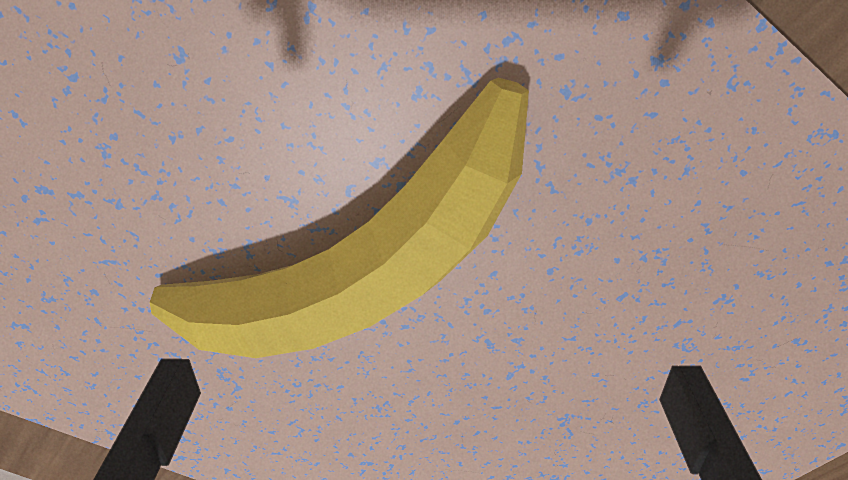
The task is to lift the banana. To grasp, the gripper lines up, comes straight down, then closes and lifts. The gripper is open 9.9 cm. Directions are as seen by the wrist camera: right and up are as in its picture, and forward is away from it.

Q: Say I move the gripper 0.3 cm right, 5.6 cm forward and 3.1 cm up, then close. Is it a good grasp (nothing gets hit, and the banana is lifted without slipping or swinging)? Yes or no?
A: No

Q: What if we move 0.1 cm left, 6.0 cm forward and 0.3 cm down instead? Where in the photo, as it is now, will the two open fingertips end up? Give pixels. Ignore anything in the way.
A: (270, 339) and (578, 343)
